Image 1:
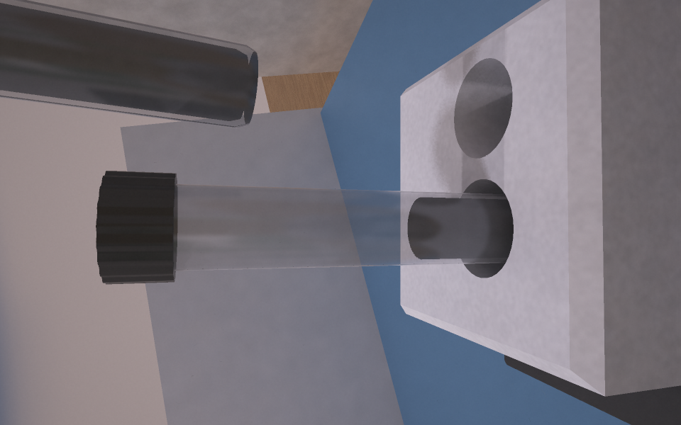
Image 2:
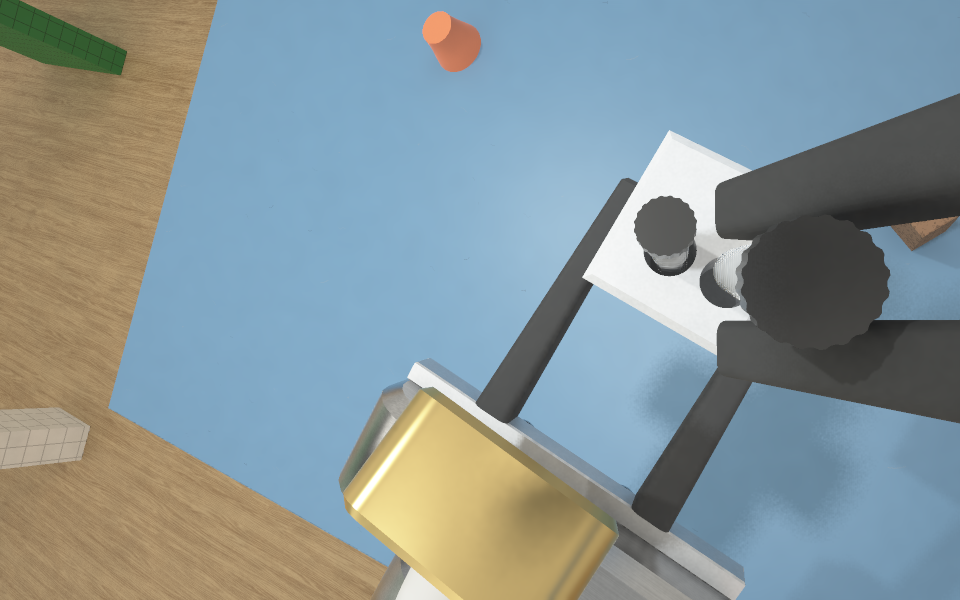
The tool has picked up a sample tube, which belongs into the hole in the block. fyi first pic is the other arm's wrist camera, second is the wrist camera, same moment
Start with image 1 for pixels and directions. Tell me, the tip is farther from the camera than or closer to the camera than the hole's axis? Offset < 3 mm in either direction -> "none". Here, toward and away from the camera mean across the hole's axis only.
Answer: none

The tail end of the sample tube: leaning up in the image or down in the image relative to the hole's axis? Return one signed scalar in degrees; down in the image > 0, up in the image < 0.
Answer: -4

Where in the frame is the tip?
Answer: (250, 88)

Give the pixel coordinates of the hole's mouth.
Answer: (480, 109)

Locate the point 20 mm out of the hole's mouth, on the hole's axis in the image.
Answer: (315, 93)

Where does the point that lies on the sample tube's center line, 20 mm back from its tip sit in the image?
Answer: (10, 49)

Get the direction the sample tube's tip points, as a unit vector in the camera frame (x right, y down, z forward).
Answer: [0.92, 0.06, 0.38]

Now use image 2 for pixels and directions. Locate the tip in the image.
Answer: (737, 271)

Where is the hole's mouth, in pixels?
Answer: (727, 281)

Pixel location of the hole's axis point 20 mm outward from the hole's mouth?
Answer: (733, 275)

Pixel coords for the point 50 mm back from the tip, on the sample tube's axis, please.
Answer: (775, 276)

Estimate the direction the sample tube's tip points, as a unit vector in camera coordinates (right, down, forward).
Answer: [0.29, -0.06, 0.96]

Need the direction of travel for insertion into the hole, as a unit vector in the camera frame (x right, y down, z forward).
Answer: [0.29, 0.03, 0.96]

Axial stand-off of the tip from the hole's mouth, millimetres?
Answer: 26.6 mm

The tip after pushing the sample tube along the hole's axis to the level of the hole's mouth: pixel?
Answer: (727, 280)

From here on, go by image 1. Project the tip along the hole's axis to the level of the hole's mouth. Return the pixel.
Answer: (478, 110)
